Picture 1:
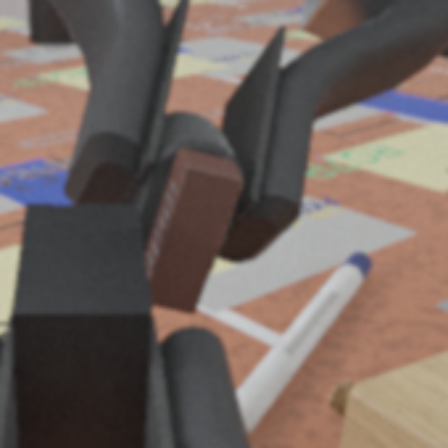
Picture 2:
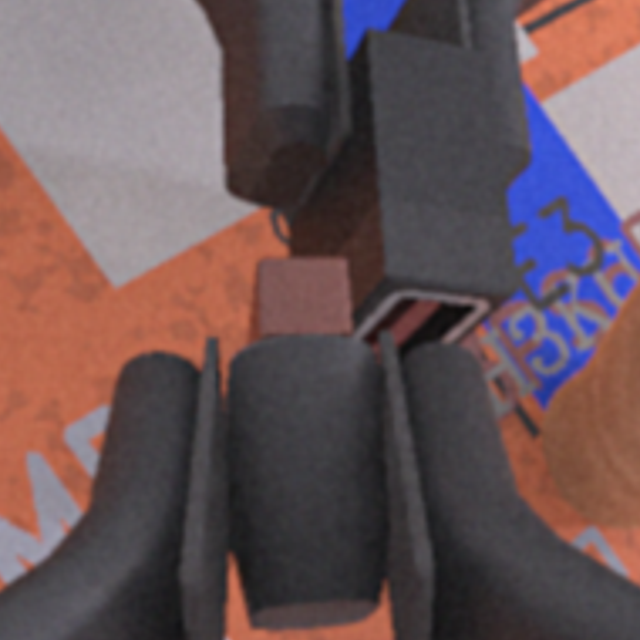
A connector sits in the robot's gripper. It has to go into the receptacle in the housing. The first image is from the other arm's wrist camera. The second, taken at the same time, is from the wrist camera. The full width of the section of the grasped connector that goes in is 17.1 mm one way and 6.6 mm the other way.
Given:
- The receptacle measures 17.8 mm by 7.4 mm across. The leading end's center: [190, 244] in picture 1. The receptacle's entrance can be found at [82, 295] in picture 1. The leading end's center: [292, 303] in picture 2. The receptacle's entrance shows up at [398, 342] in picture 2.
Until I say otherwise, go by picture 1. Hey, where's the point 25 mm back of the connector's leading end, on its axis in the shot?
[165, 171]
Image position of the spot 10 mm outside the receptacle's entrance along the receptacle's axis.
[82, 256]
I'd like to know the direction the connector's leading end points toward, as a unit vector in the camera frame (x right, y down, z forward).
[0.06, 0.55, -0.83]
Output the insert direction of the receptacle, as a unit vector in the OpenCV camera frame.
[0.03, 0.58, -0.82]
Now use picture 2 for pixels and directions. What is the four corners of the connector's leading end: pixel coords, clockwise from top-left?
[256, 257], [346, 255], [321, 342], [246, 343]
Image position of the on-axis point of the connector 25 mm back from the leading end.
[313, 615]
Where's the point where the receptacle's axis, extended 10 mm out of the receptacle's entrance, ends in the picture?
[406, 448]
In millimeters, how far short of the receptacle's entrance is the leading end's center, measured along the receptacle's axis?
0.5 mm
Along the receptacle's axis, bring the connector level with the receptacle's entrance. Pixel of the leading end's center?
[291, 297]
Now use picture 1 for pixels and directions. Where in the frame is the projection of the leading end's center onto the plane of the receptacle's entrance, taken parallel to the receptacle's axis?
[191, 246]
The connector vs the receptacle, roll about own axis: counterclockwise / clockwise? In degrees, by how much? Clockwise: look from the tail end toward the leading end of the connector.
counterclockwise, 14 deg
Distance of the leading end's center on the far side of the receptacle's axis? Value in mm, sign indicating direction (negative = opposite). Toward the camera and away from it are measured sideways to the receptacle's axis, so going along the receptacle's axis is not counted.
-4.4
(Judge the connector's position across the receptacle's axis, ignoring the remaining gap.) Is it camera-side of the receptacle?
Yes.
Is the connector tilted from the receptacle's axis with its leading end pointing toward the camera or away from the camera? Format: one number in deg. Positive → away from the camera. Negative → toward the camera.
-2
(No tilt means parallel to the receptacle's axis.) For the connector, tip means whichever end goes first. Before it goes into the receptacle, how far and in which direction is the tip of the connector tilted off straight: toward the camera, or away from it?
2° toward the camera
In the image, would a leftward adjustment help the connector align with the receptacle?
Yes
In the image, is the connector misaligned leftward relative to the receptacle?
No
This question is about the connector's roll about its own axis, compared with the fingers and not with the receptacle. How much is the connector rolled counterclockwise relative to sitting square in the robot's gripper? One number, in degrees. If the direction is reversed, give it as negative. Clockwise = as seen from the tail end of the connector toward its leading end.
-6
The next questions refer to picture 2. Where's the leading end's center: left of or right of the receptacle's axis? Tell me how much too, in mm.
left, 8.8 mm
